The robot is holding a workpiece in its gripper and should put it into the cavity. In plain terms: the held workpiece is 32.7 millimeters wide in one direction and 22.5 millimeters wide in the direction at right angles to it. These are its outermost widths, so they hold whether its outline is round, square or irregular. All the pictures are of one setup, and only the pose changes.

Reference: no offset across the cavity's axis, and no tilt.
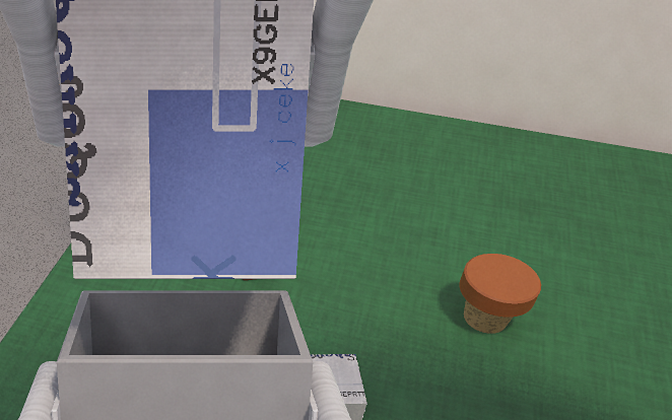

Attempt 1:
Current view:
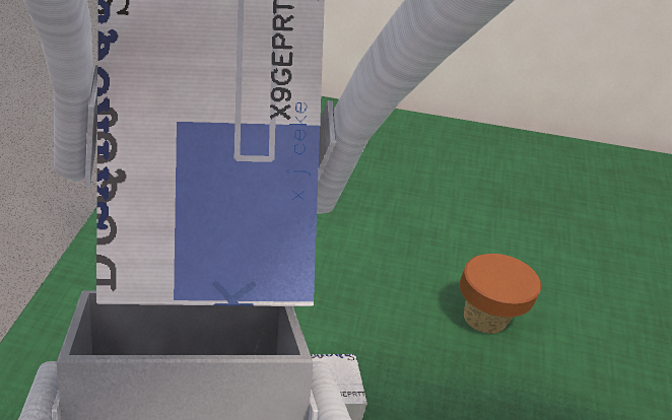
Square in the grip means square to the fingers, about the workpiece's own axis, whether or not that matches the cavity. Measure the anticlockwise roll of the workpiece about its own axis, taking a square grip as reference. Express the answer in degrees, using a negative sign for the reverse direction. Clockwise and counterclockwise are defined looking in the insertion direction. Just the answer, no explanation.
-1

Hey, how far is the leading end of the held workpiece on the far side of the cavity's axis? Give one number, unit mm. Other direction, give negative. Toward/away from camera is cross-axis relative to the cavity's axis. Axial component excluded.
0

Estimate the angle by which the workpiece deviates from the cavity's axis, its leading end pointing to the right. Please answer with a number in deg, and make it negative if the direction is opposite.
-1
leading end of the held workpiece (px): [199, 298]
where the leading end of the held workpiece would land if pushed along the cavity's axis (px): [199, 321]

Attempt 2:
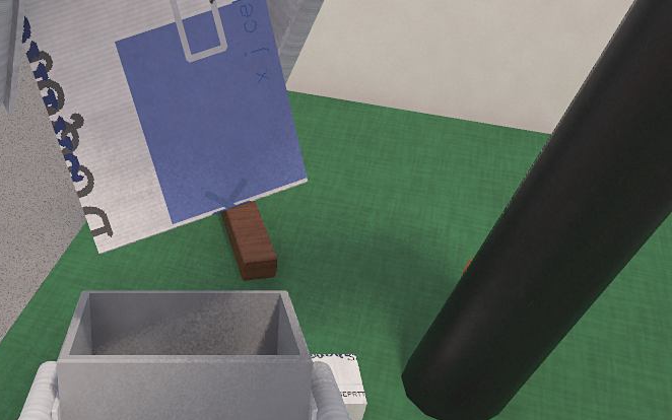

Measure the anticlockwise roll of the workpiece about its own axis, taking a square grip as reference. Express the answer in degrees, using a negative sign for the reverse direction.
-19

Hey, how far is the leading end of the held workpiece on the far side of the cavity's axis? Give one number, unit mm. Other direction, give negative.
+3

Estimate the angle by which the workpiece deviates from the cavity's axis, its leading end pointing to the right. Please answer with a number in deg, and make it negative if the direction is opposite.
+17
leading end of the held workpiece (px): [190, 202]
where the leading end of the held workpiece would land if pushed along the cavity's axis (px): [189, 313]

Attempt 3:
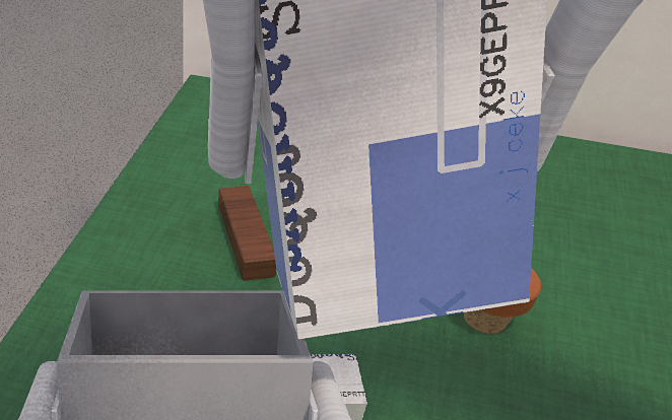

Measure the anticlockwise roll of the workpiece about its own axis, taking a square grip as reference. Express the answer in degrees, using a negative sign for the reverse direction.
0

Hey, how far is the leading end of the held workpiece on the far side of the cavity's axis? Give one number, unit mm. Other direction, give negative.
-1

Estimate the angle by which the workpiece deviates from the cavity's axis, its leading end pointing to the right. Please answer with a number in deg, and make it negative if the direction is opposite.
+9
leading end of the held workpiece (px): [390, 286]
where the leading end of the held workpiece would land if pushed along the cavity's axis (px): [384, 335]

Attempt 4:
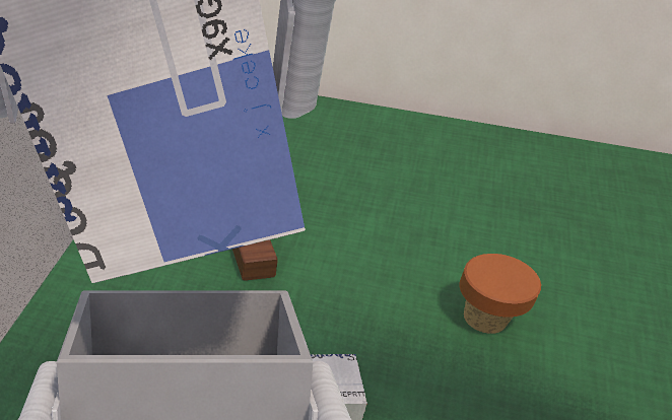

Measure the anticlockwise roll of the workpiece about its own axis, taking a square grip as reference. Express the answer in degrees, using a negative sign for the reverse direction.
+2

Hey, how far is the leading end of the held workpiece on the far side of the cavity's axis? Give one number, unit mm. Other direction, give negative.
+2

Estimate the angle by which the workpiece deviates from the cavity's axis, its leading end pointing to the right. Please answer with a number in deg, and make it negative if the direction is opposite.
+15
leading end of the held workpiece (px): [193, 221]
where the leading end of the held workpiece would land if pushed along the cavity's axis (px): [193, 316]

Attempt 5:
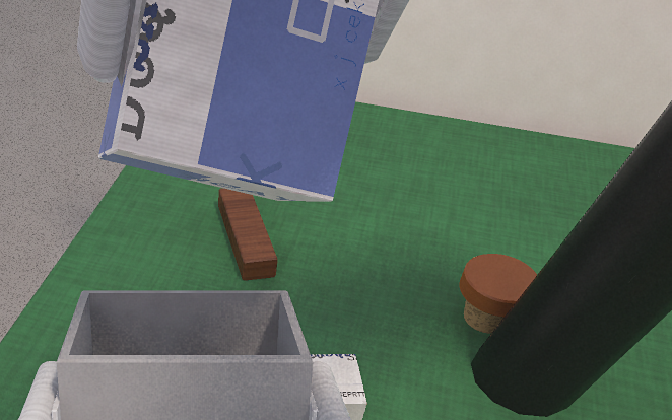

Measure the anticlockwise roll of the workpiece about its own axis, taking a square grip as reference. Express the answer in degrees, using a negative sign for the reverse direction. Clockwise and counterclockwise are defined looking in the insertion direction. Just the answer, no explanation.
-8

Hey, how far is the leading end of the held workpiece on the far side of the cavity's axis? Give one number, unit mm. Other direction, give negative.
+2

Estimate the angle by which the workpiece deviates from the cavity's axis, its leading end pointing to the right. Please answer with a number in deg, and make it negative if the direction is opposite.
-12
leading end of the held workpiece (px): [208, 179]
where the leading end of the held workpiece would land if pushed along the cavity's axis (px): [206, 317]

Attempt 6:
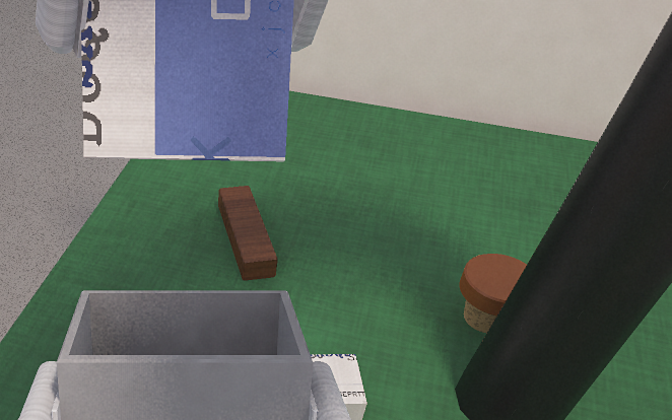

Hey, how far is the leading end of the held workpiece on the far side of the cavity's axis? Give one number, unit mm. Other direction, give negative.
+18

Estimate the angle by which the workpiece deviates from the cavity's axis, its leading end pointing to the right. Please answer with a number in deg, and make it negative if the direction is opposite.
-1
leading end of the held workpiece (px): [185, 154]
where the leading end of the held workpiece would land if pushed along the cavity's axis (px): [185, 283]

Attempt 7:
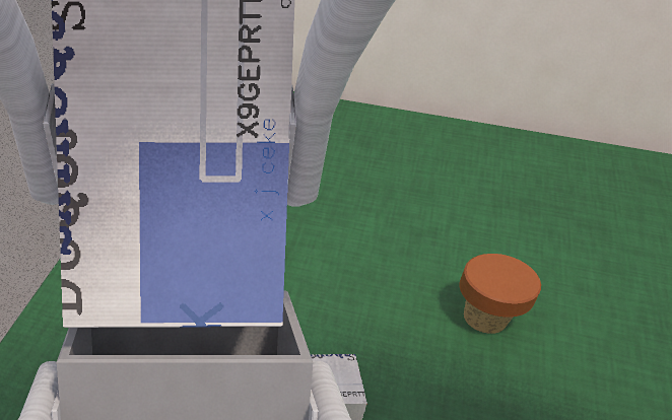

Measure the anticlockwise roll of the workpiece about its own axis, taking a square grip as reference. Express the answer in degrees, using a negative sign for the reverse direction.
+4

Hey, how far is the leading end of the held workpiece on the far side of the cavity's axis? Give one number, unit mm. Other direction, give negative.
-2

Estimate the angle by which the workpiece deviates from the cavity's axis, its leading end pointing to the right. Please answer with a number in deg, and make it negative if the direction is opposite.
0
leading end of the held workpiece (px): [171, 309]
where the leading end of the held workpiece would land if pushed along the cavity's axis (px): [172, 325]
